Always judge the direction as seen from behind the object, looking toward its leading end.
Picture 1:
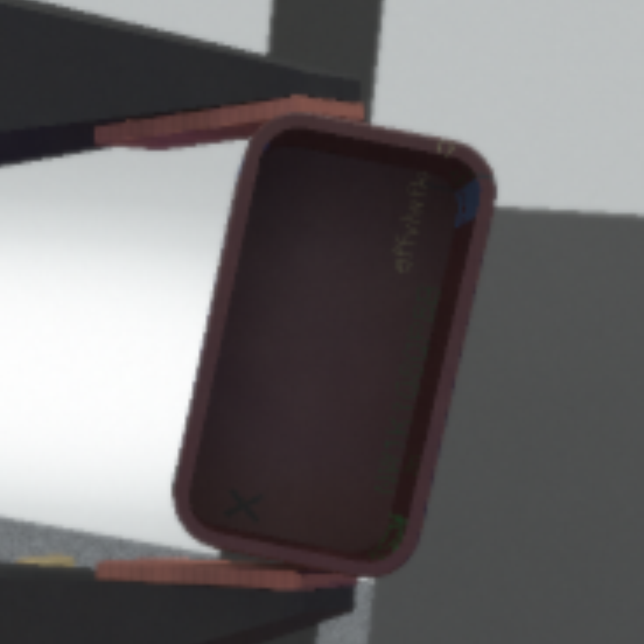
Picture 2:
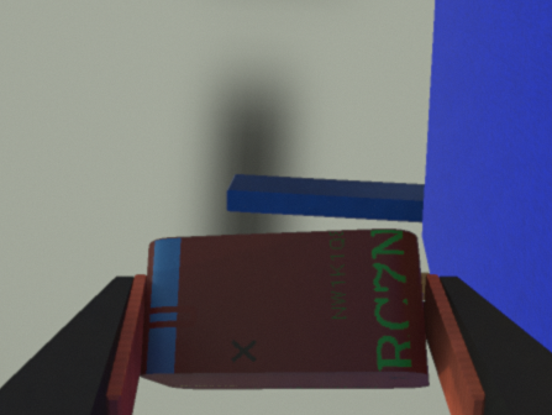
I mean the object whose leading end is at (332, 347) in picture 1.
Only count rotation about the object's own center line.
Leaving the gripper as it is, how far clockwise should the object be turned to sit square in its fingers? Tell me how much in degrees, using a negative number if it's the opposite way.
12
